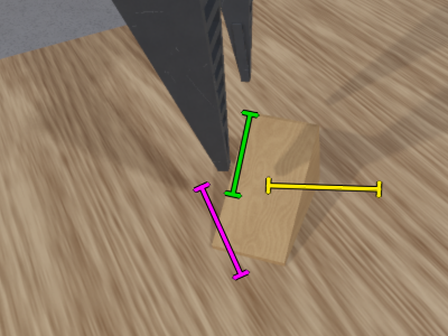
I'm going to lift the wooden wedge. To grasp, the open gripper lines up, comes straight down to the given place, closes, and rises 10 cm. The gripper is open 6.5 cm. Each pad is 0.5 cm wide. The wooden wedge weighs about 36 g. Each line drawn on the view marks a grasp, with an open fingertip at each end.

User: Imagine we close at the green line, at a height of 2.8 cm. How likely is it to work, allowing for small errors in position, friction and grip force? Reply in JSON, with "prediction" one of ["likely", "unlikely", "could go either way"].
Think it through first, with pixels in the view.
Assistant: Open fingertips: (250, 113) and (232, 194)
Way in: clear.
The fingers overlap it by 1.2 cm from their tips.
They meet a corner or a slope.
That's too steep for friction to hold.
Answer: {"prediction": "unlikely"}
